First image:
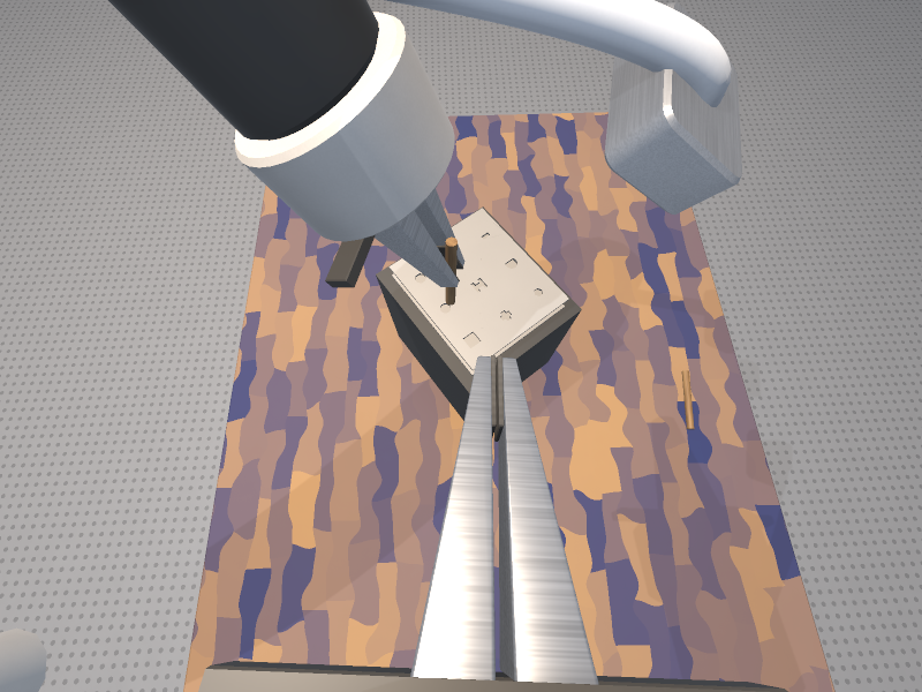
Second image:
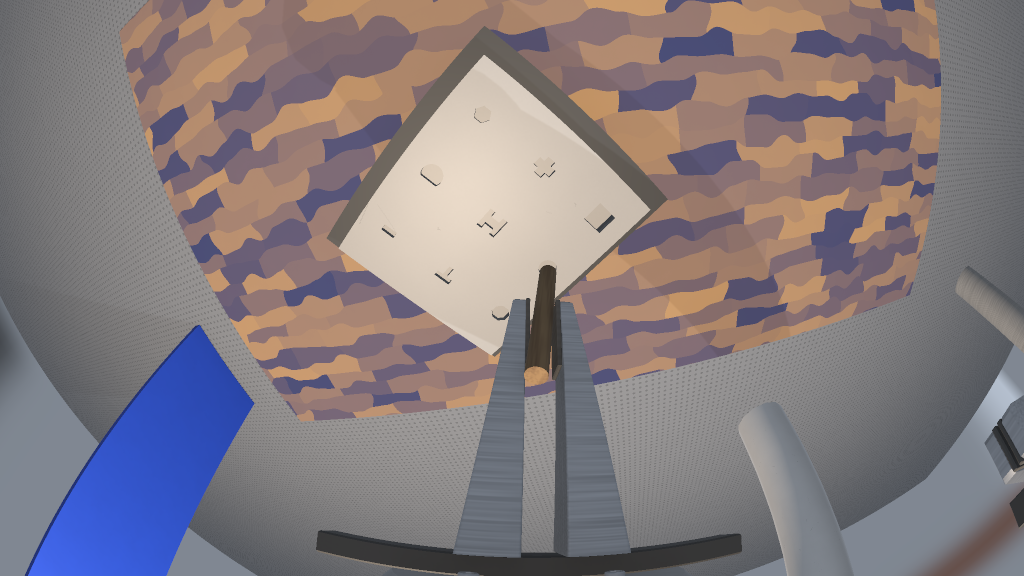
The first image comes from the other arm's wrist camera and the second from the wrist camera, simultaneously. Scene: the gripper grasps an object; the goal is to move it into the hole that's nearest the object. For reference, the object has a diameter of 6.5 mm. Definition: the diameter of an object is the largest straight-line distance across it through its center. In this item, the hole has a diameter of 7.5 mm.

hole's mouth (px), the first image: (445, 308)
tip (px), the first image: (450, 301)
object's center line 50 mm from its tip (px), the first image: (451, 251)
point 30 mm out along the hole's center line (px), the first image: (443, 286)
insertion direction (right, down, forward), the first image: [-0.01, 0.35, 0.94]
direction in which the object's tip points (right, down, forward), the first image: [-0.04, 0.46, 0.89]
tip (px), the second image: (547, 272)
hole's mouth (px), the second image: (547, 268)
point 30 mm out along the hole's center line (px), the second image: (553, 308)
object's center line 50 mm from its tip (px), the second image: (538, 357)
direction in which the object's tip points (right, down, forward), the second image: [0.13, -0.50, 0.85]
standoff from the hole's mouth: 10.5 mm
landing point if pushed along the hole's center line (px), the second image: (546, 260)
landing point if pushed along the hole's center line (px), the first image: (450, 308)
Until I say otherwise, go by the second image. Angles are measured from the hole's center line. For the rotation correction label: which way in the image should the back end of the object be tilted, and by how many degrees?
Right, 7°
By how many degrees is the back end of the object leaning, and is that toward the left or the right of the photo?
7°, toward the left.
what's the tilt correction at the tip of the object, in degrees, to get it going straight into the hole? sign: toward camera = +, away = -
+2°
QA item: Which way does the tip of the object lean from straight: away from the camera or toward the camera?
The tip leans 2° away from the camera.
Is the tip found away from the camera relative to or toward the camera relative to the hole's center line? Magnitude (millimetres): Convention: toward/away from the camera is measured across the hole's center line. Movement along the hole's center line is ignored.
toward, 3.7 mm
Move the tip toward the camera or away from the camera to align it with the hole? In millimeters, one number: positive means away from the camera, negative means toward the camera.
3.7
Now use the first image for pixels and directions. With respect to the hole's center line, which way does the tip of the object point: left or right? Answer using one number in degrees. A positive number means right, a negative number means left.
-2
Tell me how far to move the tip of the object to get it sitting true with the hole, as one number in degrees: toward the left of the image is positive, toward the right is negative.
-2°
